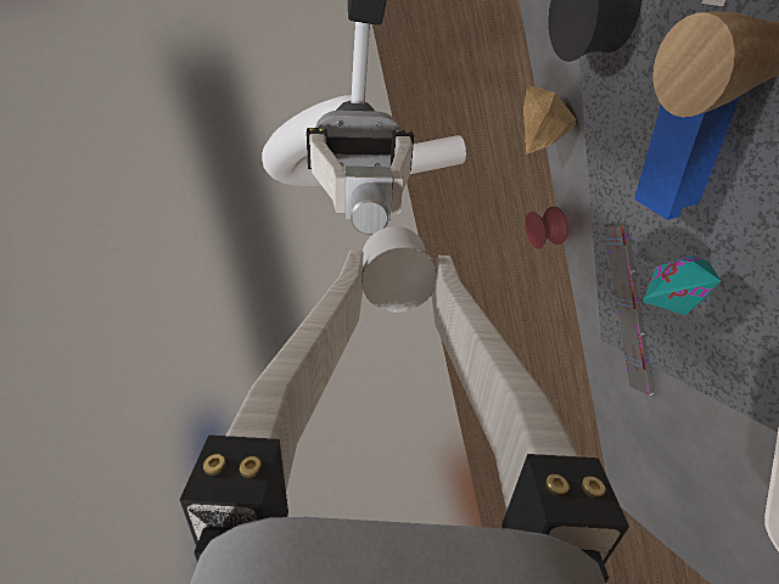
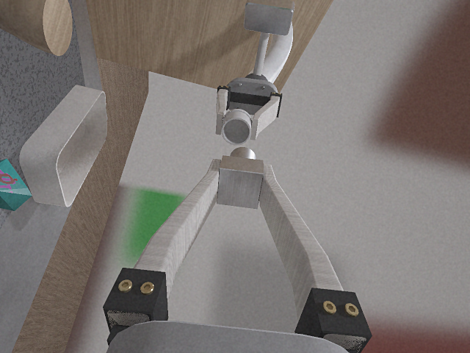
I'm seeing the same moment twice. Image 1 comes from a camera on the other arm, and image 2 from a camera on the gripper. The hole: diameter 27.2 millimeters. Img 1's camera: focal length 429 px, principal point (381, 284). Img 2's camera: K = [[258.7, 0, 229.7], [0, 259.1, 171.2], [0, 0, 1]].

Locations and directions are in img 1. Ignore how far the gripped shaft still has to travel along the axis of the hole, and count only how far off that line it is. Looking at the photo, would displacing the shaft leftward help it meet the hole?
No

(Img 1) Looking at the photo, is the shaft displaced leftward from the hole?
Yes

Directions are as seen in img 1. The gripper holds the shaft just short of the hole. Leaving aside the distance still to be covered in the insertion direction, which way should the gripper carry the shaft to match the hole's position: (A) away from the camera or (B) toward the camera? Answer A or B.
B

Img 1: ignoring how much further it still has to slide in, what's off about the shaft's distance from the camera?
it's too far

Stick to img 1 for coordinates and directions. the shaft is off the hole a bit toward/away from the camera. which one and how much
away, 1.6 mm

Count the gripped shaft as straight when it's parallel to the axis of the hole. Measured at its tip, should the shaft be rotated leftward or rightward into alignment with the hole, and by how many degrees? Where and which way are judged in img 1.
Rightward, 2°
